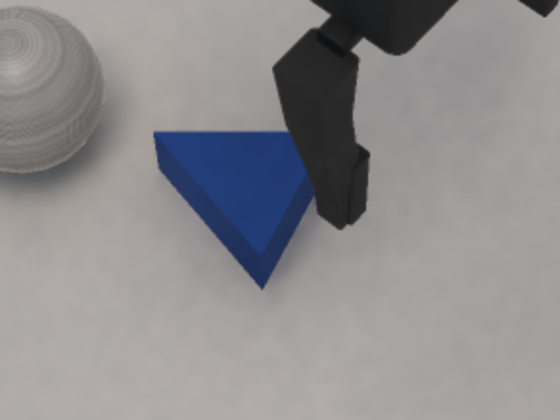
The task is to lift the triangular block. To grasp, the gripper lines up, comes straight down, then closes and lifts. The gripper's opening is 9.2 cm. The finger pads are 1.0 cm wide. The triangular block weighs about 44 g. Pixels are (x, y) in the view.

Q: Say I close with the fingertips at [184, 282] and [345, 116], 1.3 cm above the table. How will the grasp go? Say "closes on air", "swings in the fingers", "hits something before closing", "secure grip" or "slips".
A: secure grip
